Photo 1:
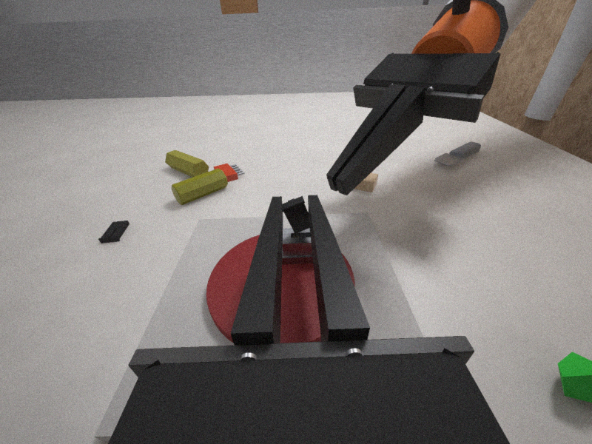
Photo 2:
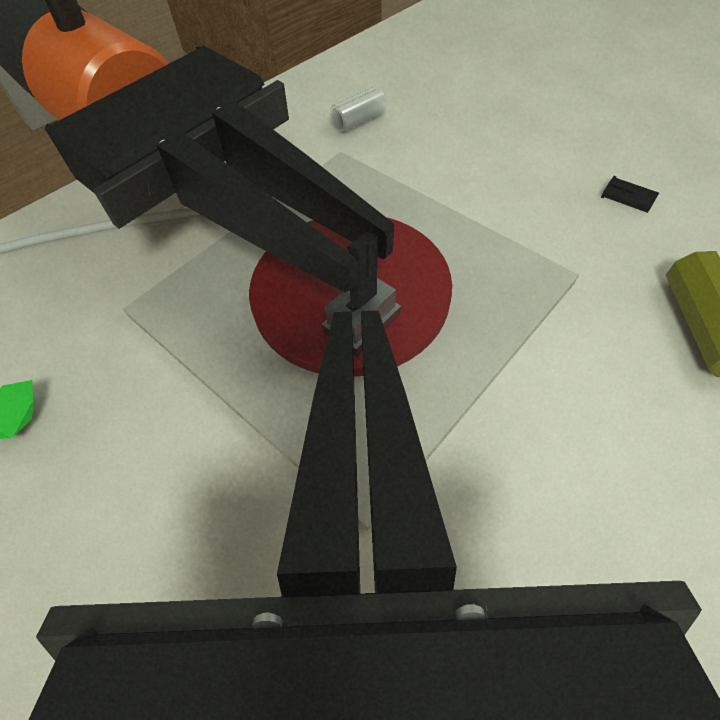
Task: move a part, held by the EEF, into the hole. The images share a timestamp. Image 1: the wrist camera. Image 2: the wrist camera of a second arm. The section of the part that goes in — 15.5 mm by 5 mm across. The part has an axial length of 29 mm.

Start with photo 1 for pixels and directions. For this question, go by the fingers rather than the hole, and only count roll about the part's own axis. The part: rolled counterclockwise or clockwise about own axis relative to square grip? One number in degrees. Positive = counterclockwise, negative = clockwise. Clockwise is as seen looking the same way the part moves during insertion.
12
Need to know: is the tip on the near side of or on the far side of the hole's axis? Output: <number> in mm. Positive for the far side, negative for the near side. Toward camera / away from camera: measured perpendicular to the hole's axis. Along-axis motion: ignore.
4.0
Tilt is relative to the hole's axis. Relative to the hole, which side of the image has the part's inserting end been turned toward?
Right
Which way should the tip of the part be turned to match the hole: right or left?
Left
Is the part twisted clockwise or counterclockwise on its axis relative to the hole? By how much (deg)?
counterclockwise, 10°
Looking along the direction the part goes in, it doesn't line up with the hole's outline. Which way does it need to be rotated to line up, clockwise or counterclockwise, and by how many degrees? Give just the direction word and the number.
clockwise 10
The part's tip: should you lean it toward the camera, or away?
toward
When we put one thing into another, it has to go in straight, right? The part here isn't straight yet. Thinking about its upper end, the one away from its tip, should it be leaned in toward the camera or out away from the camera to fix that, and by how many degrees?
Out away from the camera, 13 degrees.
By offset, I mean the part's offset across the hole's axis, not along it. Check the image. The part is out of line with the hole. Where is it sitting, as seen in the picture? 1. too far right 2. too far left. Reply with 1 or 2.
1
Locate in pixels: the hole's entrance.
(301, 235)
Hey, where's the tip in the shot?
(303, 228)
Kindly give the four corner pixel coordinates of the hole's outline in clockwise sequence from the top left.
(290, 233), (311, 232), (312, 237), (290, 237)
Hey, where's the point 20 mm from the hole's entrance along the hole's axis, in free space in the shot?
(300, 213)
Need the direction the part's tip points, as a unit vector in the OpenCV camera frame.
[0.30, 0.61, 0.73]
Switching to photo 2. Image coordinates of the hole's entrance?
(360, 298)
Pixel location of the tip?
(363, 300)
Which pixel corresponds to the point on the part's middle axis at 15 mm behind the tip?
(363, 270)
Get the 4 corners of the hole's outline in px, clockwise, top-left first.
(344, 306), (367, 285), (376, 291), (353, 312)
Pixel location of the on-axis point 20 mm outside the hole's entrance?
(358, 268)
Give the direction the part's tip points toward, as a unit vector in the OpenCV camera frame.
[0.01, 0.79, 0.61]
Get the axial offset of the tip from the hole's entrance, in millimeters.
3.7 mm
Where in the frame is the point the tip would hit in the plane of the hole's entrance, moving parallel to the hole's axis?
(364, 305)
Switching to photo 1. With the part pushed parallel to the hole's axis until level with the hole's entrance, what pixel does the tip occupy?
(303, 231)
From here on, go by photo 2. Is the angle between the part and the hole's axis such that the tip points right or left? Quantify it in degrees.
left, 2°
